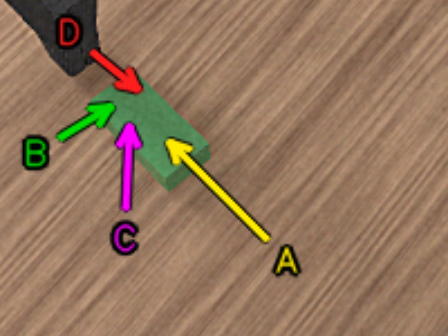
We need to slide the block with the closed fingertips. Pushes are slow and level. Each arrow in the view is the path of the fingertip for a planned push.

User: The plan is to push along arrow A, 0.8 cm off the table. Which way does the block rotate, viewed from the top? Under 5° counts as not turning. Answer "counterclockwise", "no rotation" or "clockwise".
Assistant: no rotation
